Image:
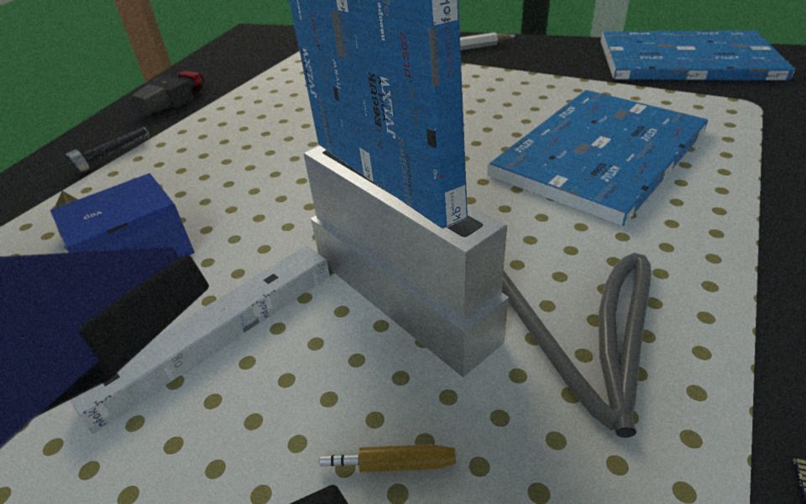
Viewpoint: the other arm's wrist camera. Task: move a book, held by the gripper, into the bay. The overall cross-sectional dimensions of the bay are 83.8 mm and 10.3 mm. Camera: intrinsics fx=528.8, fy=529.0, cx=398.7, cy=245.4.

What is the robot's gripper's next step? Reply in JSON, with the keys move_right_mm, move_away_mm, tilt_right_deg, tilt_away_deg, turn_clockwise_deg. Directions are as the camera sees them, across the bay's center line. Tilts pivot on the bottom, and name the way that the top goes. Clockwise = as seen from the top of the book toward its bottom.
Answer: {"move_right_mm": 4.2, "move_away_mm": 21.2, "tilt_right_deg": 2, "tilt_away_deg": -7, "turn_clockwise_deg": -10}
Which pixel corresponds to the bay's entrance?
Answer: x=393, y=184
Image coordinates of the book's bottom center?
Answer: x=381, y=177
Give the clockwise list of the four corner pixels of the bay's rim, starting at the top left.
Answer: x=320, y=152, x=339, y=143, x=485, y=224, x=464, y=238
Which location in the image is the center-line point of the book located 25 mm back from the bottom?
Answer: x=370, y=103
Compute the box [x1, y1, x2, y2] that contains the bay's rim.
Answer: [320, 143, 485, 238]
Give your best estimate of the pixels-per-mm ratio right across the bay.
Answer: 2.6
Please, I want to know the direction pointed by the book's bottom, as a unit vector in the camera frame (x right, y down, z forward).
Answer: [0.11, 0.83, 0.54]
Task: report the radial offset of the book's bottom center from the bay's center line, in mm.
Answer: 22
